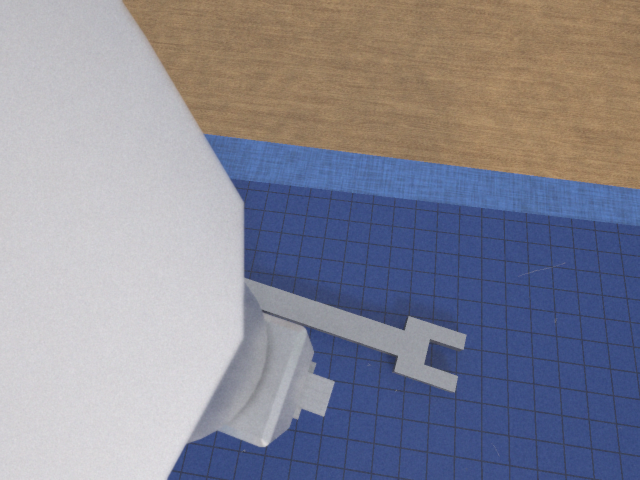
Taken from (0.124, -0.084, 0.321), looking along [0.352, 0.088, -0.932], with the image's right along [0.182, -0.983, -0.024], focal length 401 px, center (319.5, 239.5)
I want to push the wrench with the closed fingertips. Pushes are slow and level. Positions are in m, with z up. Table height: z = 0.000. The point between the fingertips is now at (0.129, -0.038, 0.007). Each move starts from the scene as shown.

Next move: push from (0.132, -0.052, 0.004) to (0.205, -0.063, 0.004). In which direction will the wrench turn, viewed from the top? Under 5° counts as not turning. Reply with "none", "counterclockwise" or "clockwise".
clockwise

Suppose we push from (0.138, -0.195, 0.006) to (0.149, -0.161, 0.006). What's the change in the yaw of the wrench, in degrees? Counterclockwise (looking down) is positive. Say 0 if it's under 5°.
0

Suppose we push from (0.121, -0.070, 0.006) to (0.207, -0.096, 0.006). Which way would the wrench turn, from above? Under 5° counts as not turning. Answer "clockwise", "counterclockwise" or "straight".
counterclockwise

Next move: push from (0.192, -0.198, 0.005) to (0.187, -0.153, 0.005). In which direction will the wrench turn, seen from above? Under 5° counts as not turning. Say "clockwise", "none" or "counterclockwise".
none

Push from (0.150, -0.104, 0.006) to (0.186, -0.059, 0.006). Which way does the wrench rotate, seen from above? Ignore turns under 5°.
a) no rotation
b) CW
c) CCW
a

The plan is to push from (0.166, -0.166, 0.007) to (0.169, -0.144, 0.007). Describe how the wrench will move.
It slides along with almost no turn.

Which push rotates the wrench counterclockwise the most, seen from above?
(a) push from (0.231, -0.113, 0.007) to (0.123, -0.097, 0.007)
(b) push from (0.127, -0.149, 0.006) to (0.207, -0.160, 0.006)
(b)

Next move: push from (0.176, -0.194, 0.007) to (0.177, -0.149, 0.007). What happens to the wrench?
It slides along with almost no turn.

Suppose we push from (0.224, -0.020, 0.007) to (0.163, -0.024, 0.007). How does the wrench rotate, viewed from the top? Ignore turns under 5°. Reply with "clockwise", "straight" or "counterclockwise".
counterclockwise

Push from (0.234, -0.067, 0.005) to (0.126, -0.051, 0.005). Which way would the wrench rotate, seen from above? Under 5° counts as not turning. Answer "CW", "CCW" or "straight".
CCW

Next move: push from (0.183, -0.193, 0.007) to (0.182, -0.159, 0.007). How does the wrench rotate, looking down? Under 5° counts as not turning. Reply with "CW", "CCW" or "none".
none
